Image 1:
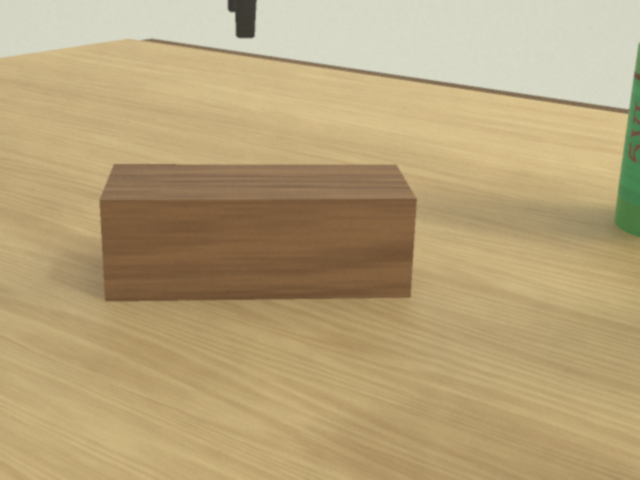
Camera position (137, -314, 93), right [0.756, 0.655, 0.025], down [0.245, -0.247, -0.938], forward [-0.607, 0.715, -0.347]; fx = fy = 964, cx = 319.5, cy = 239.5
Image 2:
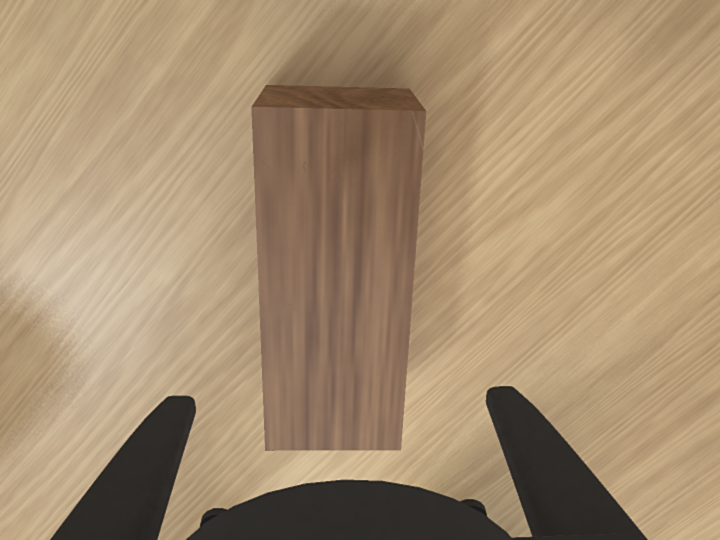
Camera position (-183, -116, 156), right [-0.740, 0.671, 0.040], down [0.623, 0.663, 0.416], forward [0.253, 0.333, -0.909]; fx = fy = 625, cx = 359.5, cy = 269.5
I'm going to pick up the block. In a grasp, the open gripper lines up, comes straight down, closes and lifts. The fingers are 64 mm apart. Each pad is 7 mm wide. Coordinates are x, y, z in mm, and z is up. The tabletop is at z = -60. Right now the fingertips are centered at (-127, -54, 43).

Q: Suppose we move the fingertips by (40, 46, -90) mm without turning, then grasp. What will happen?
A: It's held firmly, and lifts cleanly.

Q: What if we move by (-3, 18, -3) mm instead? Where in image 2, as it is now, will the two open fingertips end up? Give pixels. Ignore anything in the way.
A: (264, 436) and (537, 427)

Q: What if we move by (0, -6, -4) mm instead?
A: (178, 375) and (465, 367)

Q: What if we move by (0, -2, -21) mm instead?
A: (207, 350) and (463, 343)

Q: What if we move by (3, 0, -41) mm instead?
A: (218, 320) and (445, 314)

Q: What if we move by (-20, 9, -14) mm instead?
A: (291, 343) and (559, 336)

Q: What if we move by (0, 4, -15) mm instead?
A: (220, 378) and (482, 371)

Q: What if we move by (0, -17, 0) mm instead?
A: (133, 356) and (436, 348)
